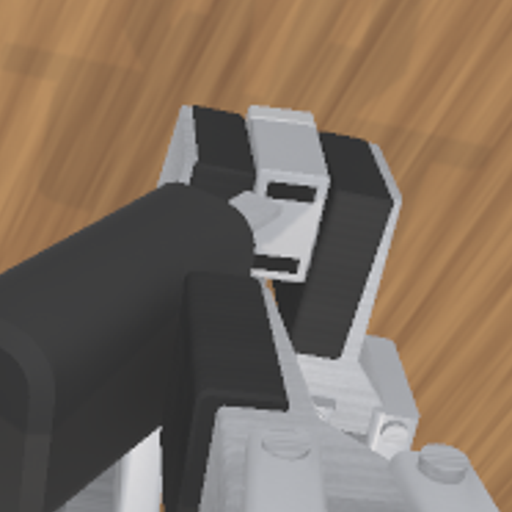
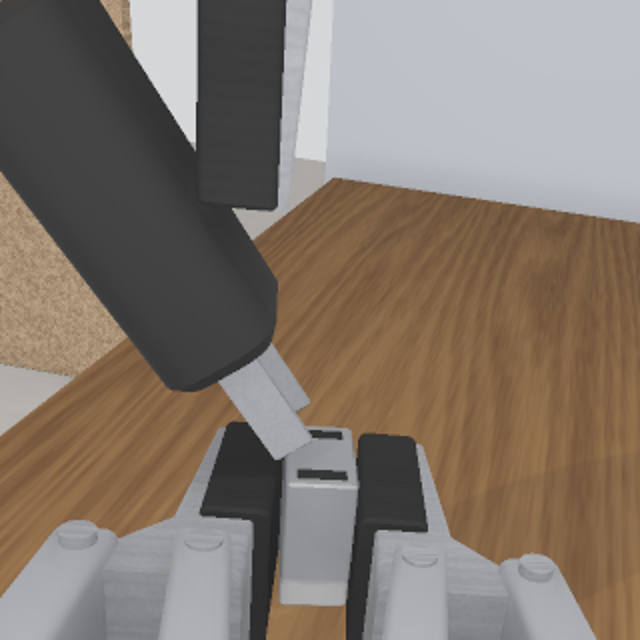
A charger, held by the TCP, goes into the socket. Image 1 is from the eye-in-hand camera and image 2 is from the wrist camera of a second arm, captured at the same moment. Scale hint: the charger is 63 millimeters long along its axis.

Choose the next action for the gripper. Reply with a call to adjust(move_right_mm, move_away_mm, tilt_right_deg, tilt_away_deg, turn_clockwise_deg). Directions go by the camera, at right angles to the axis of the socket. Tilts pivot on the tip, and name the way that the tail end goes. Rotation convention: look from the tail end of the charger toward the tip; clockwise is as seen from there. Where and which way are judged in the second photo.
adjust(4.3, 0.3, 35, 1, 0)
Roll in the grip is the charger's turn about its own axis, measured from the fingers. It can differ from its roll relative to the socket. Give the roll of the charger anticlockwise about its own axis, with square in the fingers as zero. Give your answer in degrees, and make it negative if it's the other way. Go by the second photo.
-1
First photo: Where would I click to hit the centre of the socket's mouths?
(283, 228)
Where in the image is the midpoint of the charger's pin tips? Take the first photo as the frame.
(257, 239)
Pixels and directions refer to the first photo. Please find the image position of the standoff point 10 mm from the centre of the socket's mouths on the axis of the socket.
(289, 263)
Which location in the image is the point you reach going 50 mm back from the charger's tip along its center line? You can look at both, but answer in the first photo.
(50, 379)
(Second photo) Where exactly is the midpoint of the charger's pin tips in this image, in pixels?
(294, 430)
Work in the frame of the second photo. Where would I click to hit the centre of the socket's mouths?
(320, 453)
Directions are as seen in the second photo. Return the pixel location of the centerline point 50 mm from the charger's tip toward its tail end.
(80, 122)
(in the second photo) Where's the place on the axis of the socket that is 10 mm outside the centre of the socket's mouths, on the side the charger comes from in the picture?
(325, 396)
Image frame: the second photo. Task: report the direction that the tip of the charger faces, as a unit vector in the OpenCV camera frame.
[0.47, 0.71, 0.52]
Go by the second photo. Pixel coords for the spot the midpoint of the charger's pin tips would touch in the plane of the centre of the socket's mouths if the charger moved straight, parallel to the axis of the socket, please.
(293, 452)
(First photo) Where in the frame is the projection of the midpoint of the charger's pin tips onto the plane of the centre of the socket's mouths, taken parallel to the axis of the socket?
(255, 226)
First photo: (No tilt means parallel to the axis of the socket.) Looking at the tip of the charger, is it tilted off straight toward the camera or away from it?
Away
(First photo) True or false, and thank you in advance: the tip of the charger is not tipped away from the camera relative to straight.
False
